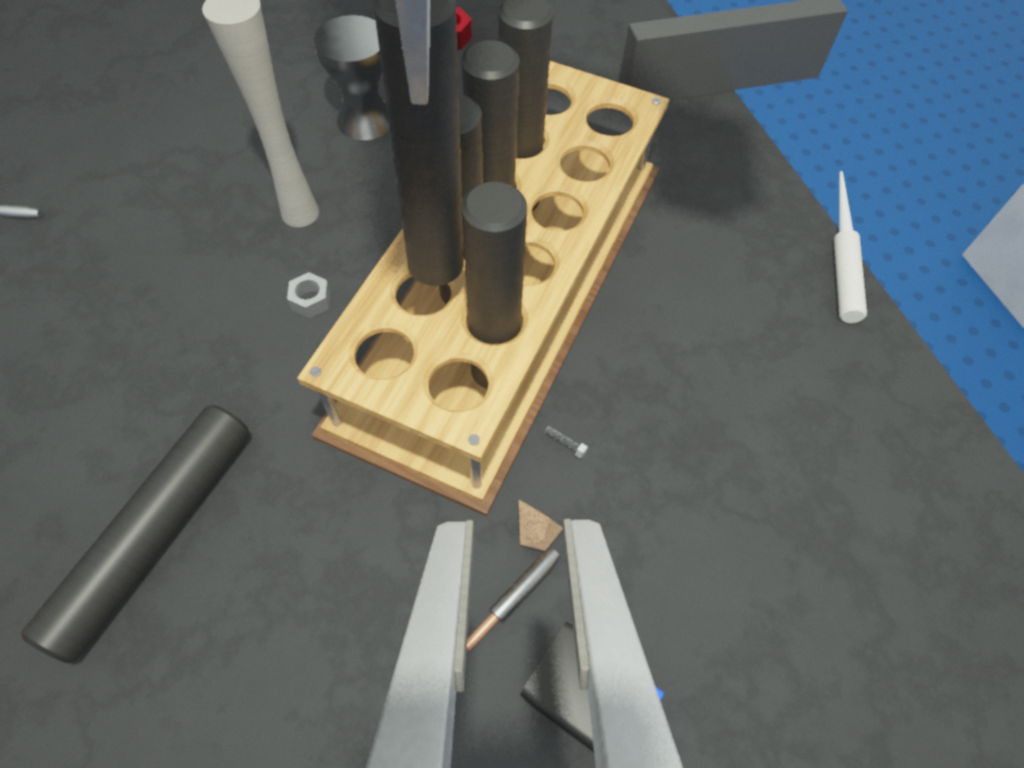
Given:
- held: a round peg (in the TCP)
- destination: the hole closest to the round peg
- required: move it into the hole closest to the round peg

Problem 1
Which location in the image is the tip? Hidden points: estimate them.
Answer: (436, 267)
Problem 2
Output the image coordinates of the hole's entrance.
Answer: (422, 289)
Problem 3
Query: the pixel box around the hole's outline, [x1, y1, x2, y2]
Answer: [394, 267, 451, 312]
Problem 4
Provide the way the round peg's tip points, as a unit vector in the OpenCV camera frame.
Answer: [-0.04, 0.51, 0.86]
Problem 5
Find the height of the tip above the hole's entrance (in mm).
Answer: 18.5 mm
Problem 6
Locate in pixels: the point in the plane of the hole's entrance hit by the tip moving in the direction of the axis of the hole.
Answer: (438, 293)
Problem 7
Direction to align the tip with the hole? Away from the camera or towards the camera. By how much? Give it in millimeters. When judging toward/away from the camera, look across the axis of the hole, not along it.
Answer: Away, 3.2 mm
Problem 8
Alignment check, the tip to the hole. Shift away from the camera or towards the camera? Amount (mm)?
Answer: Away, 3.2 mm
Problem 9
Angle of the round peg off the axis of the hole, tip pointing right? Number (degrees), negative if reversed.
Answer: -1
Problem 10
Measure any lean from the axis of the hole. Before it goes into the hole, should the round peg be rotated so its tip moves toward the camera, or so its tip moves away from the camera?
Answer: It should be rotated so its tip moves away from the camera.
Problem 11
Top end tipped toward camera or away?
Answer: away
